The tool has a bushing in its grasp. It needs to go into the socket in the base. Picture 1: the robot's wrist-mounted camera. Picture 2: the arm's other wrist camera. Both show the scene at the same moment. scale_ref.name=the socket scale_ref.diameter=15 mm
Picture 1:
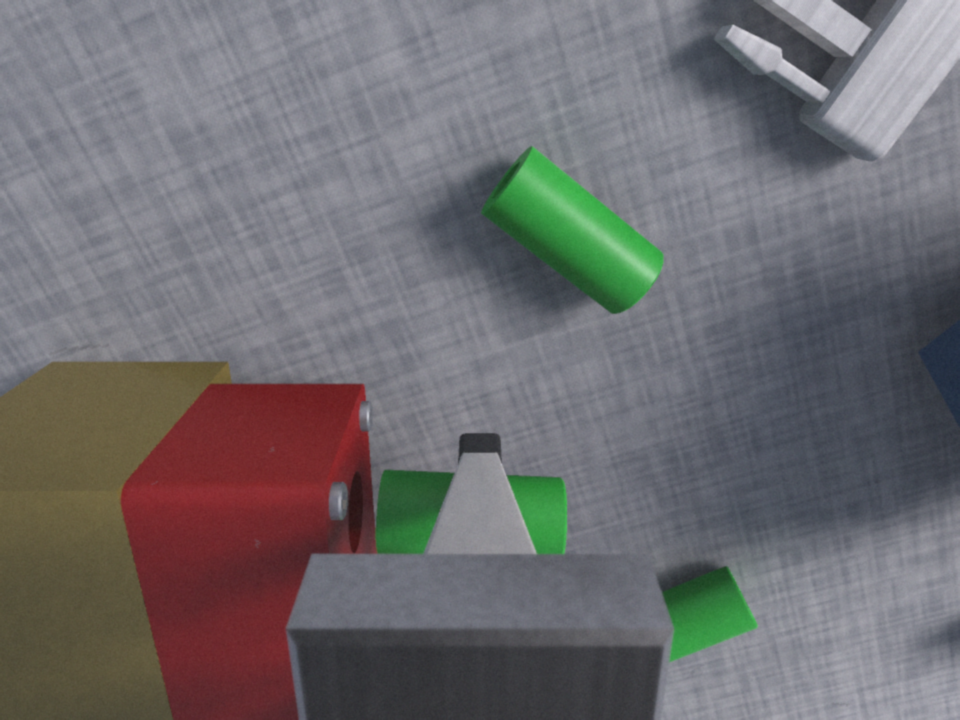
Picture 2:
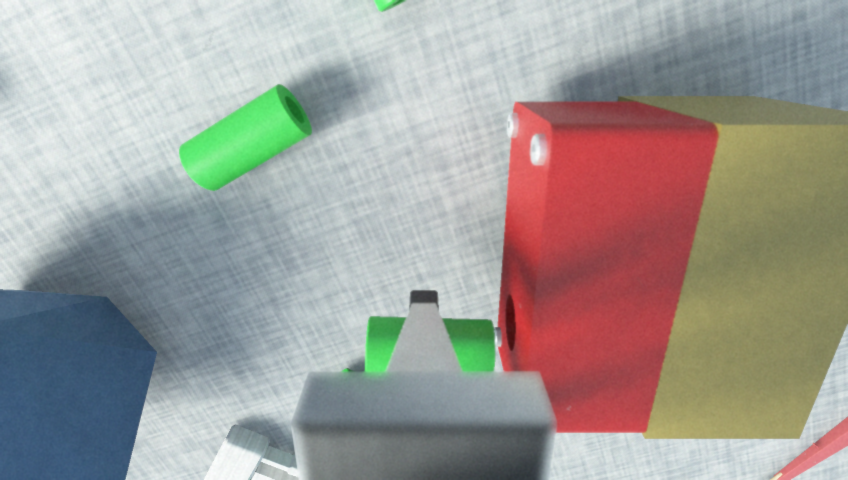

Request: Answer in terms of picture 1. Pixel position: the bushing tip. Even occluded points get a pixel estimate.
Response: (382, 511)
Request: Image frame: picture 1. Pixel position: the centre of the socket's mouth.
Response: (356, 511)
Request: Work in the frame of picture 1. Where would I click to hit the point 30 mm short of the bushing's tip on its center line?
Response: (552, 519)
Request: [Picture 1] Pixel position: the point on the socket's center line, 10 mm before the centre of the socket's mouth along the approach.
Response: (409, 511)
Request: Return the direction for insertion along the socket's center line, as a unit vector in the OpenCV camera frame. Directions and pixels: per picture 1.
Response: [-1.00, 0.00, 0.00]
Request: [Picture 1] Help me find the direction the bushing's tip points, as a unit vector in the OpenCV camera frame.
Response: [-1.00, -0.04, 0.00]
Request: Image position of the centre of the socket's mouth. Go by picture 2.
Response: (510, 322)
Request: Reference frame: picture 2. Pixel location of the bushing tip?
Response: (490, 348)
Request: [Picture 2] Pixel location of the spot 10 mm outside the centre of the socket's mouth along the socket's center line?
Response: (472, 322)
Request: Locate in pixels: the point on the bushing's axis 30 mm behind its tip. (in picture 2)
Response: (374, 345)
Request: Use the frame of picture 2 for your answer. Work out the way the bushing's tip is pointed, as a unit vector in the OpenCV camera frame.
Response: [1.00, 0.03, 0.03]
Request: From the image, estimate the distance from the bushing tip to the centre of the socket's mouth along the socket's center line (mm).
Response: 5.8 mm
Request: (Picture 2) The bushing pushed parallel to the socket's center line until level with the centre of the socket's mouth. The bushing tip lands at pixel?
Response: (512, 348)
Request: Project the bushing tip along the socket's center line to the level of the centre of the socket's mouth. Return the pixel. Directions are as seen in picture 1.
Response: (348, 511)
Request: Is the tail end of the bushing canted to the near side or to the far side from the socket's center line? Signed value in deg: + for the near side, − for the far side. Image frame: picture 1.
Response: -1
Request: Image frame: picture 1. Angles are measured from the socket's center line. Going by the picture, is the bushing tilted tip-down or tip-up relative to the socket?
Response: tip-up
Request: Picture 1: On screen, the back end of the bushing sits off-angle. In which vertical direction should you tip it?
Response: Up
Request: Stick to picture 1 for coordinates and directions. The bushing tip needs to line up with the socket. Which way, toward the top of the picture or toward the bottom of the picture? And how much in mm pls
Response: 0.0 mm
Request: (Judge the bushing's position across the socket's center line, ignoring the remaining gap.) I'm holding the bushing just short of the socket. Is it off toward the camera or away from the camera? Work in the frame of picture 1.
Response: It's off toward the camera.
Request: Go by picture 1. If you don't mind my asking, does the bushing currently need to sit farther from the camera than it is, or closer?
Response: farther
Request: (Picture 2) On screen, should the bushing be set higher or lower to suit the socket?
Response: higher
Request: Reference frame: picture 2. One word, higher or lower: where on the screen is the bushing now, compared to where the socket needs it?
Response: lower
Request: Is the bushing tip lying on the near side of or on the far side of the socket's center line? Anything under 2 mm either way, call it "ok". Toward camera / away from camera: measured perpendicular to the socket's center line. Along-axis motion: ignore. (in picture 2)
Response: Near side
